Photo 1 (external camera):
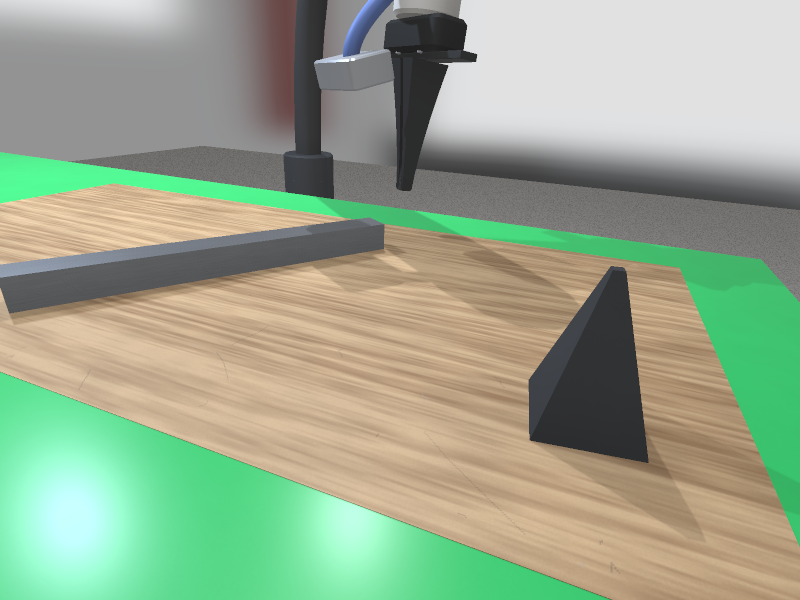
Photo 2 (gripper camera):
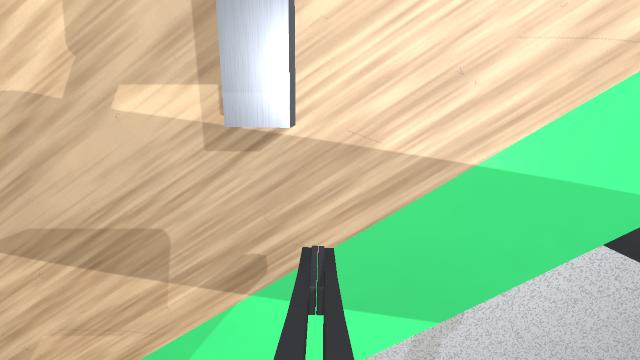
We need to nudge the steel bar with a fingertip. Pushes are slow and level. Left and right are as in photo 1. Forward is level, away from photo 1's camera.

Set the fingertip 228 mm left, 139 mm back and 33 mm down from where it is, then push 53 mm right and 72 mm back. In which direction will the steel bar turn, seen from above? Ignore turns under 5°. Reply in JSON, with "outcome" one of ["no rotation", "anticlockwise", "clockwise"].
{"outcome": "anticlockwise"}
